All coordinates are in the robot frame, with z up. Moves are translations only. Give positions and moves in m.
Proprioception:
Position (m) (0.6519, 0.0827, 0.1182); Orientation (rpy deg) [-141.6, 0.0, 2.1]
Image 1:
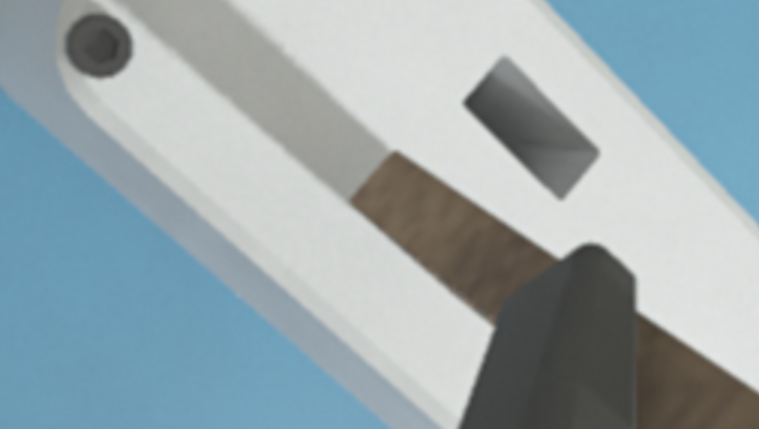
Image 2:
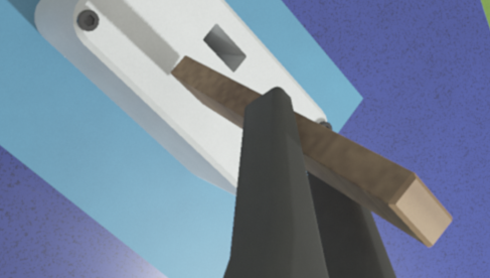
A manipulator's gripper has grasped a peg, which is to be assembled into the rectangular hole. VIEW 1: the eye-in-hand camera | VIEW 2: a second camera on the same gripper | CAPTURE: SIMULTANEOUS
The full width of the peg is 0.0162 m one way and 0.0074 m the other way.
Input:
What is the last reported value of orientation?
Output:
[-141.6, 0.0, 2.1]
